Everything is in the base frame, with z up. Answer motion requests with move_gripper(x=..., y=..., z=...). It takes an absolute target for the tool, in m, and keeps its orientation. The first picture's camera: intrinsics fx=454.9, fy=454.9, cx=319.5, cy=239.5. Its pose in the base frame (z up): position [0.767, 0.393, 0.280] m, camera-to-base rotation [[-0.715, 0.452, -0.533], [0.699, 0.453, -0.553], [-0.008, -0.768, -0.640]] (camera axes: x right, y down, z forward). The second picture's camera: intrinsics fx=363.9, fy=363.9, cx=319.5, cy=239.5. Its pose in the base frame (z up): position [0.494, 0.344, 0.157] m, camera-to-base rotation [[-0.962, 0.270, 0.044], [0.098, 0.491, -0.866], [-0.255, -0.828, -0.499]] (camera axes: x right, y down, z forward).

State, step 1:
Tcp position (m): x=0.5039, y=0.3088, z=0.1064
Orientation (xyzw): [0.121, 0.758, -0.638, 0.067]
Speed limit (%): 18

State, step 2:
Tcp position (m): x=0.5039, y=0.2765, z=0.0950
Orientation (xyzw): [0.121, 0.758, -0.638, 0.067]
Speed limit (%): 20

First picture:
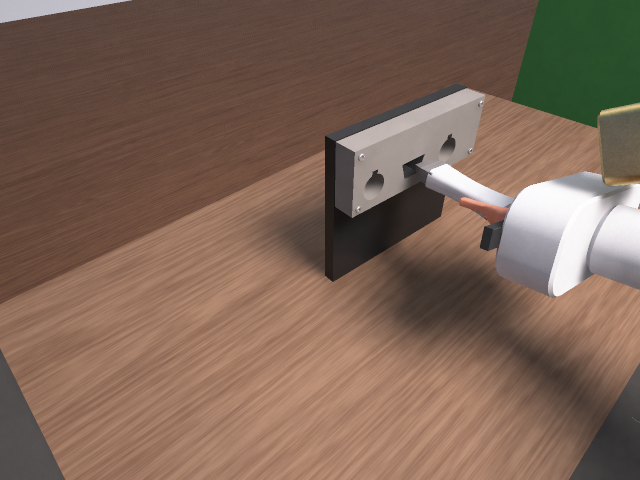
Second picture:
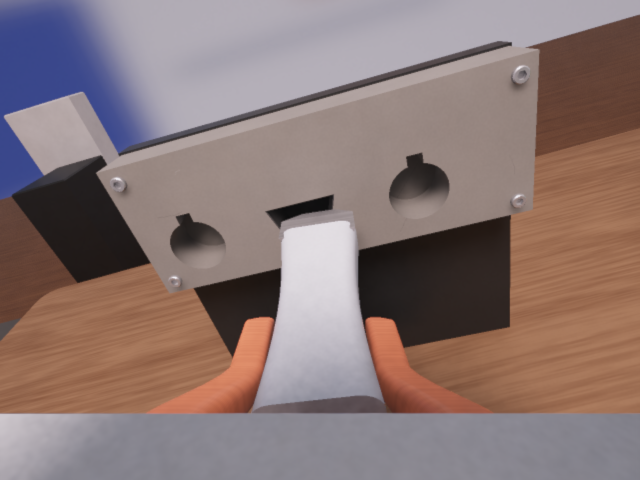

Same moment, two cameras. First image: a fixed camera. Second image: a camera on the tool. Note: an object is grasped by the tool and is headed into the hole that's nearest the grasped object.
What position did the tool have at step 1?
x=0.5039, y=0.3088, z=0.1064

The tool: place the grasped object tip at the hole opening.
move_gripper(x=0.5094, y=0.2740, z=0.0952)
